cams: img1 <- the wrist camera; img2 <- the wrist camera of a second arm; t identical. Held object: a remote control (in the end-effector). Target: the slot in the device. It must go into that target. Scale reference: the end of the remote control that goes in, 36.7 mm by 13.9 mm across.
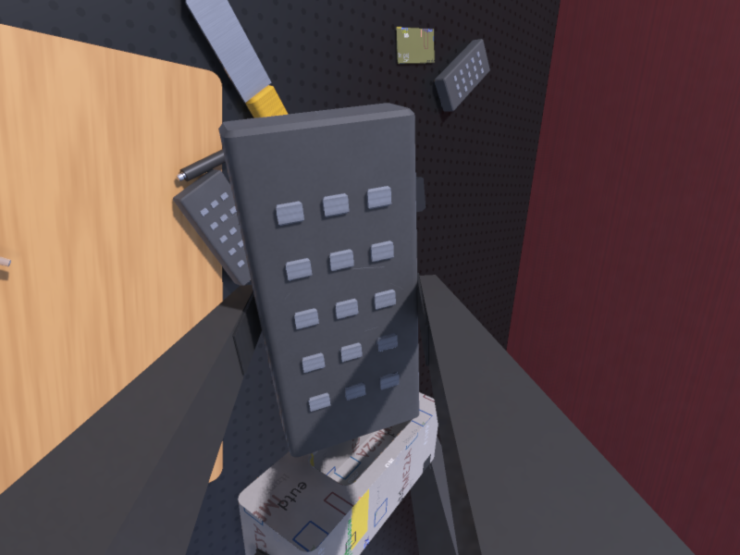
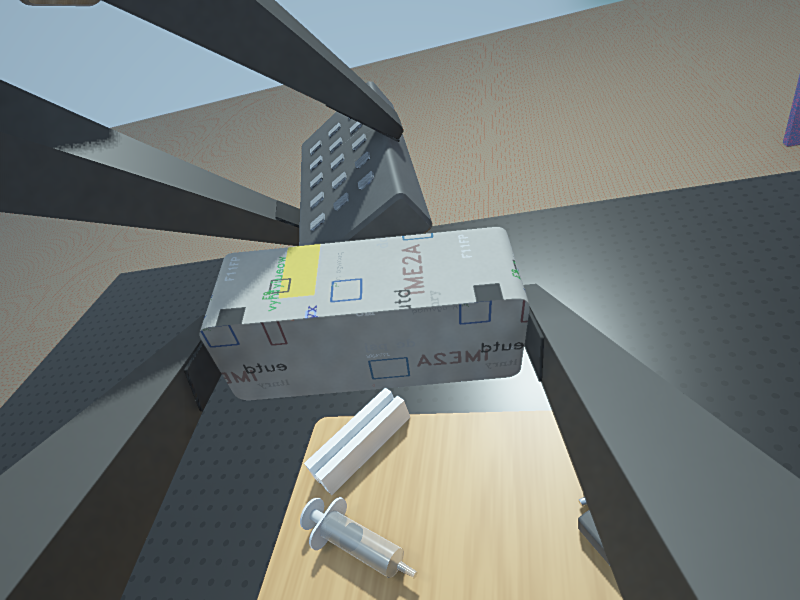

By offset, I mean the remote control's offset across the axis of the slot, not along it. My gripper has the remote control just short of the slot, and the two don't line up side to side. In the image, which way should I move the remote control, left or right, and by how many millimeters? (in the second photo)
Right, 8 mm
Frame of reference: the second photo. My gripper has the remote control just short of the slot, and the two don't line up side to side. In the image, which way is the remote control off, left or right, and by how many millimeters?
Left, 8 mm
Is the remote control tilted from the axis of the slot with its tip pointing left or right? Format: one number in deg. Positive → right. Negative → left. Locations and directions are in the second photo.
5
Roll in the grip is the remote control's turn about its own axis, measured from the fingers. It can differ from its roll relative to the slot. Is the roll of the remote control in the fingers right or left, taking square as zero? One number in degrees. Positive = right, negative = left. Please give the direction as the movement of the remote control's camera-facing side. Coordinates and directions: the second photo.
21
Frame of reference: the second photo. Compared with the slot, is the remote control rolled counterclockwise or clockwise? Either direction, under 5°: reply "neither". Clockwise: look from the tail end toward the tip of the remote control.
Clockwise
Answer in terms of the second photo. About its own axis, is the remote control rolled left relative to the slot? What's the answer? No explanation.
Yes
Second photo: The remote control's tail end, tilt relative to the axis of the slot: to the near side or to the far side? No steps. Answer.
Far side
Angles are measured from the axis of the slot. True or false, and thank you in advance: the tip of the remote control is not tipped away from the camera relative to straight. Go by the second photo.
True
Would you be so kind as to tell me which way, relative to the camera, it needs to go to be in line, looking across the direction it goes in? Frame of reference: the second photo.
Toward the camera
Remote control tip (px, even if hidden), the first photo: (351, 421)
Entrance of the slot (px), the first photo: (367, 433)
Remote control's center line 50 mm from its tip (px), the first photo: (333, 260)
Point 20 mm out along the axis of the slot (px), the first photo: (369, 379)
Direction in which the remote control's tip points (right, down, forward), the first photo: [0.06, 0.87, 0.48]
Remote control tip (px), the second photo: (364, 253)
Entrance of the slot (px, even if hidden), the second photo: (395, 276)
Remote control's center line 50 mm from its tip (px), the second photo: (352, 164)
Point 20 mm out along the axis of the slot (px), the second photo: (392, 227)
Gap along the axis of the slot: 10 mm
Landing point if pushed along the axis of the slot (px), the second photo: (363, 280)
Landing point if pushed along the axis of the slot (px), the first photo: (351, 448)
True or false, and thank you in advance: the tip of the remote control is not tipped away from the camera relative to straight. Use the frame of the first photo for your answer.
False
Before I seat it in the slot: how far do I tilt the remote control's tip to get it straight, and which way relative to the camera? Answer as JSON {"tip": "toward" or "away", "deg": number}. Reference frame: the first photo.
{"tip": "toward", "deg": 3}
